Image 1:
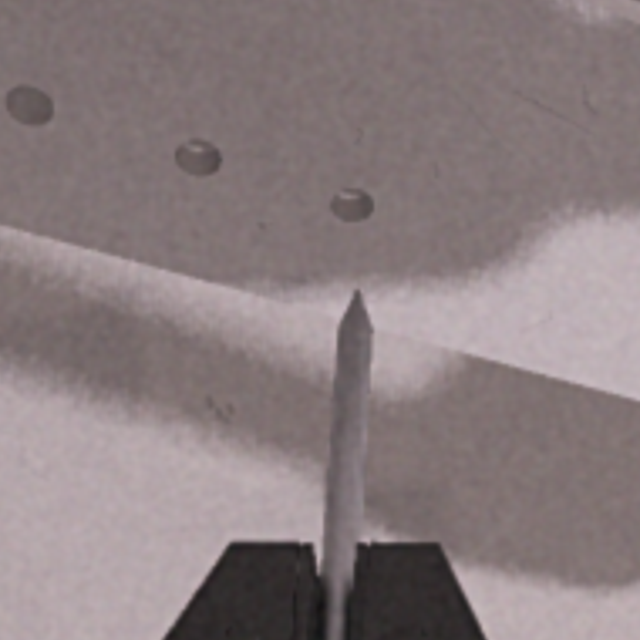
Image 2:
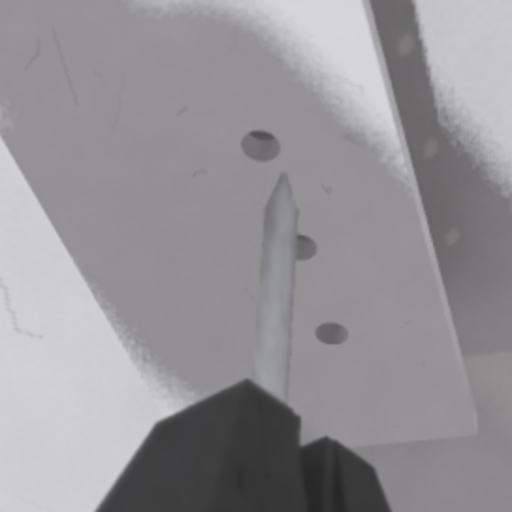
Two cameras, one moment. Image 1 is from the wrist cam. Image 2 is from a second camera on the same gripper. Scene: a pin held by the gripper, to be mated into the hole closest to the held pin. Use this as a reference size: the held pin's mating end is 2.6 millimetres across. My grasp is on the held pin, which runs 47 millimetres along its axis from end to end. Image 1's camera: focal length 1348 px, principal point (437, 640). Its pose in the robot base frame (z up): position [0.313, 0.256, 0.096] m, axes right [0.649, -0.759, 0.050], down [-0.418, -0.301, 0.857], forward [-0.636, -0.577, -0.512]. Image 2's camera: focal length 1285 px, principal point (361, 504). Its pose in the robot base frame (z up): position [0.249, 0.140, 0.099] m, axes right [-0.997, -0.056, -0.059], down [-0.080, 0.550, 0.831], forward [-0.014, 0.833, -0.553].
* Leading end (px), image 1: (357, 290)
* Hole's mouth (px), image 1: (352, 205)
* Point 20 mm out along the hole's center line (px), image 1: (357, 411)
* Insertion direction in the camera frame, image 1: [-0.05, -0.86, 0.51]
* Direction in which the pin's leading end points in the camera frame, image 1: [0.02, -0.86, 0.51]
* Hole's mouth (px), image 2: (260, 146)
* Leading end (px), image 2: (283, 173)
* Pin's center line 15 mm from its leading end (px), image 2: (274, 324)
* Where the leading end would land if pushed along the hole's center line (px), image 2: (290, 127)
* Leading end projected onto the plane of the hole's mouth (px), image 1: (356, 239)
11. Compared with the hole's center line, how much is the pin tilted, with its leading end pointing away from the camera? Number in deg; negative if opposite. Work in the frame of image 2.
-2
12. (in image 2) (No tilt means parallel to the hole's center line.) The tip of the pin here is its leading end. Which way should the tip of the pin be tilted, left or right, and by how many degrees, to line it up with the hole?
Right, 3 degrees
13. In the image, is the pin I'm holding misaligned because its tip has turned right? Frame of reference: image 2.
No
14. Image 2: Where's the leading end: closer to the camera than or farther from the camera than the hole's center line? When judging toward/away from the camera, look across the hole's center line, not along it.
Closer
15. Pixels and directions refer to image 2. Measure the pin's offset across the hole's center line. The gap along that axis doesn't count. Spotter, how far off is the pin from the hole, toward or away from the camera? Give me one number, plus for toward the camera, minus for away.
+2.5 mm
